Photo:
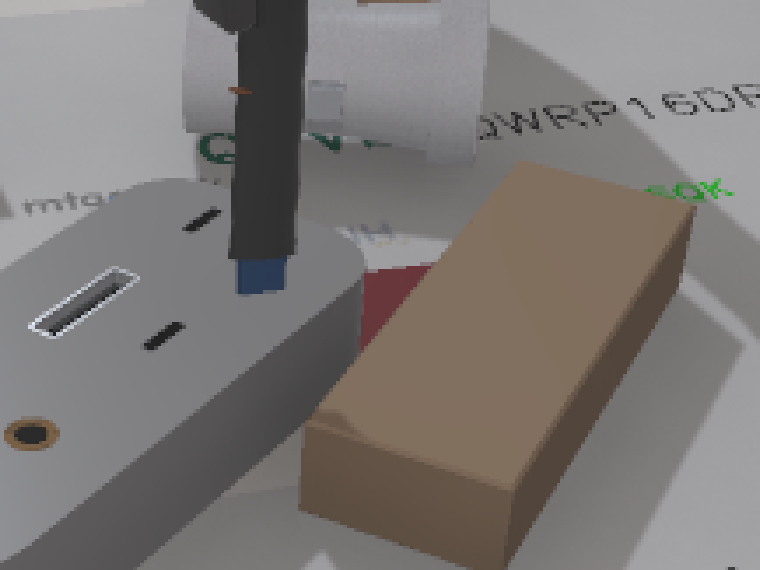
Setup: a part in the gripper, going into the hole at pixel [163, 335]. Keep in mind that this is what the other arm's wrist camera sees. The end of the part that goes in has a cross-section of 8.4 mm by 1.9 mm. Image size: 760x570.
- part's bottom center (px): (260, 291)
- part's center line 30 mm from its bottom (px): (271, 83)
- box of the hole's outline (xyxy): [139, 320, 186, 351]
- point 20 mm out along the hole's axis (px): (163, 221)
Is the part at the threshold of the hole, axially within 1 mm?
no
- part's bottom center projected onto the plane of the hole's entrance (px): (258, 349)
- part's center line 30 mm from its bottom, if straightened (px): (268, 106)
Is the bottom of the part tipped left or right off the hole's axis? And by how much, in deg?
left, 1.3°
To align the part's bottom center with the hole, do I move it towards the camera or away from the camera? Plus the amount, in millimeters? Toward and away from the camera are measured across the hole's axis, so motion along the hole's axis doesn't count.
away, 3.0 mm
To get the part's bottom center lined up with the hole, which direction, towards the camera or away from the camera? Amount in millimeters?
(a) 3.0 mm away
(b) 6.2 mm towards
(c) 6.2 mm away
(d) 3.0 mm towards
a
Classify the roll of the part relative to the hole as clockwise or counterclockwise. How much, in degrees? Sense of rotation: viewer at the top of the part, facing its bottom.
clockwise, 16.3°
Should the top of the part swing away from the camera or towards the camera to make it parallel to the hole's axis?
towards
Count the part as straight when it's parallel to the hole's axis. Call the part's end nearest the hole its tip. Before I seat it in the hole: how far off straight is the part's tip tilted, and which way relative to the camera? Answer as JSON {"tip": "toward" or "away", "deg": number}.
{"tip": "toward", "deg": 20.7}
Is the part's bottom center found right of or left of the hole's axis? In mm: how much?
right, 14.3 mm
